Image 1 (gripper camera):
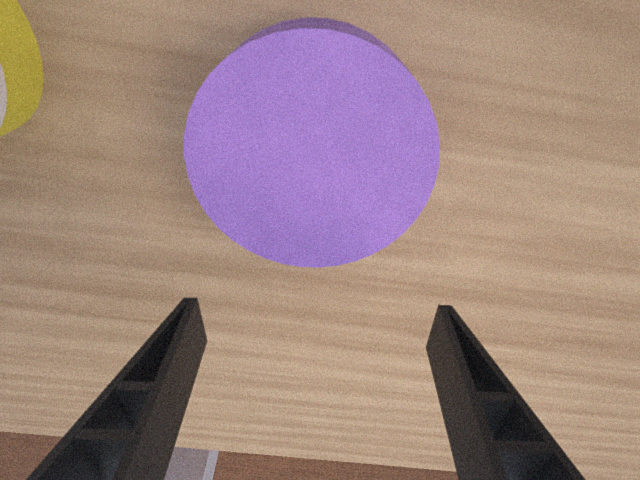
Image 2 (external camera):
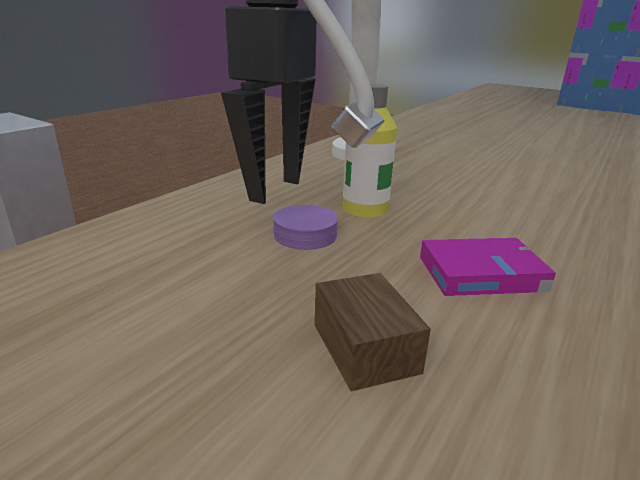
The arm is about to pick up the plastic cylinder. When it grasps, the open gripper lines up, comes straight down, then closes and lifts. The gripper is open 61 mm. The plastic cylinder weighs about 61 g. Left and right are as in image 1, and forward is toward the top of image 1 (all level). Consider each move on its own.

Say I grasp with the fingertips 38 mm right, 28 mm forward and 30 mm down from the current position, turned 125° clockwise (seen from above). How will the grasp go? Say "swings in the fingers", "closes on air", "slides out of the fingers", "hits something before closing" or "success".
hits something before closing

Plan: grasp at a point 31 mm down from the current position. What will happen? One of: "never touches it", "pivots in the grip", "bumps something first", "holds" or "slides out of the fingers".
slides out of the fingers

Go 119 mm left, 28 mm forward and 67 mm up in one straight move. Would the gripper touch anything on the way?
No

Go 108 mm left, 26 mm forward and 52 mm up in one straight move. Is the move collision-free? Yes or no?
Yes
